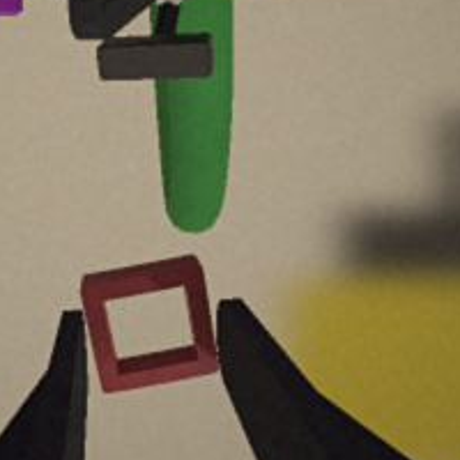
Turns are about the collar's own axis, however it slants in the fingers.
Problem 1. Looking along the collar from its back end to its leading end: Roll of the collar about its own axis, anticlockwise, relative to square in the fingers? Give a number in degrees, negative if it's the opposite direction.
8
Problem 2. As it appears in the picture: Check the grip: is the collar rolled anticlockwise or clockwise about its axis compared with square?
Anticlockwise
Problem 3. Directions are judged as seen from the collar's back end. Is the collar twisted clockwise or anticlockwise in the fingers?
Anticlockwise
